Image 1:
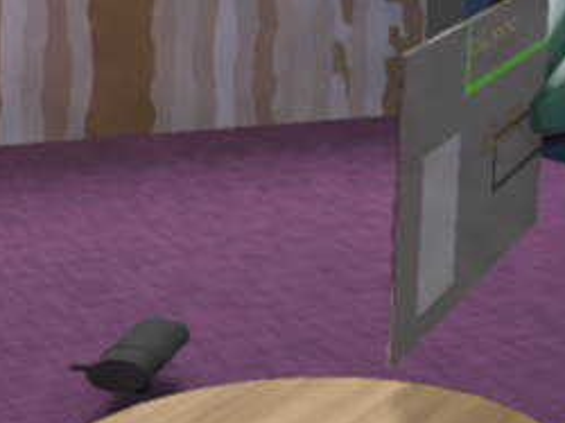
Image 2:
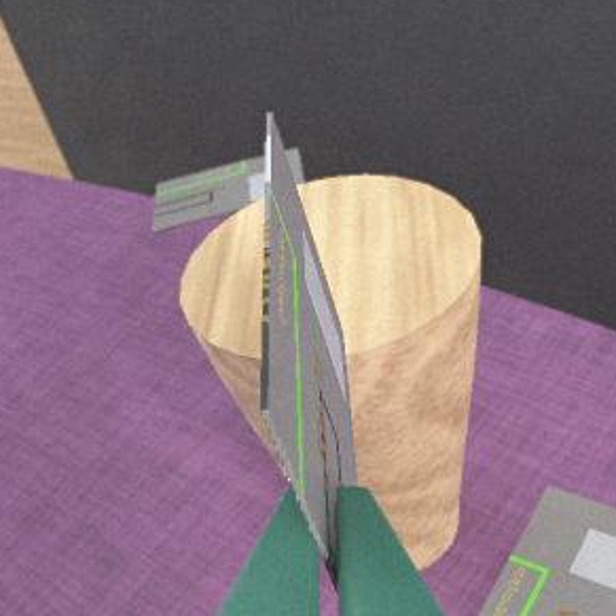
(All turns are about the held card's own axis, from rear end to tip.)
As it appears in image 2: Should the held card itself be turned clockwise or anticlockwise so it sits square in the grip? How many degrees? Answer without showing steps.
clockwise, 16°
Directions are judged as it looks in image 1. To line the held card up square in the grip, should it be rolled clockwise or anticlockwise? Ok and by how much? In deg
anticlockwise, 16°
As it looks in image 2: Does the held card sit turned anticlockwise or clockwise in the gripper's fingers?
anticlockwise
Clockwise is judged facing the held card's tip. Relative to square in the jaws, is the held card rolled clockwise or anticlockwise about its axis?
clockwise
